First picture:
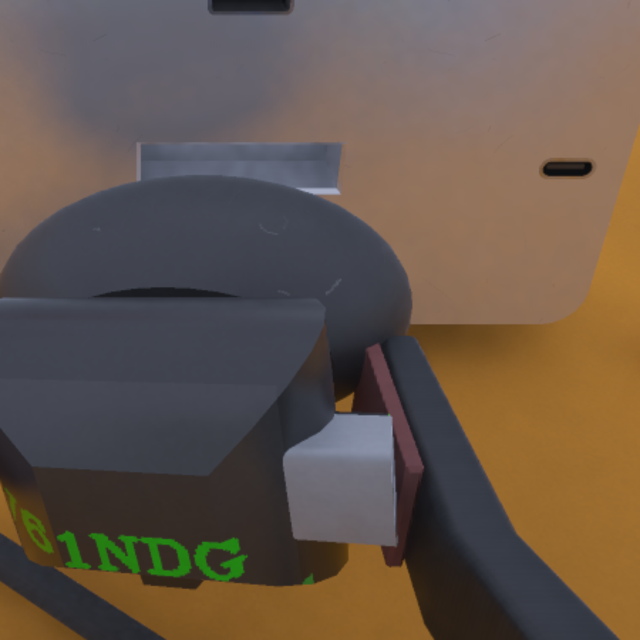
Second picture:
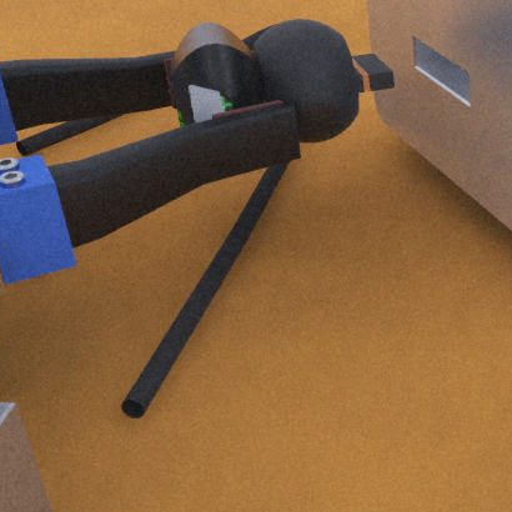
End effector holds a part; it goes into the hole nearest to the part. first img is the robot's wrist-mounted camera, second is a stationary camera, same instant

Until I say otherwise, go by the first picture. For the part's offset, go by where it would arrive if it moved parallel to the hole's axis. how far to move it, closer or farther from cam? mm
farther, 2.7 mm

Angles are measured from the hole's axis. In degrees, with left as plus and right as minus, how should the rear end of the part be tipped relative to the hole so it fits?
-13°

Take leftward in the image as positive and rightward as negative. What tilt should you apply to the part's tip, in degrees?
13°

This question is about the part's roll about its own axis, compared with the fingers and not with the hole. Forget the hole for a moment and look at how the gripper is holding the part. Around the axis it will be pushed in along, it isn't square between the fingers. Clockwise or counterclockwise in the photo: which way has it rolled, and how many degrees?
counterclockwise, 10 degrees

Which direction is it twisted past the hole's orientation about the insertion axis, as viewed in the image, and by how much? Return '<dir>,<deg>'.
counterclockwise,10

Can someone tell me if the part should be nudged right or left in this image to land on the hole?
It should be nudged right.

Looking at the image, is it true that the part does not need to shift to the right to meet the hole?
No
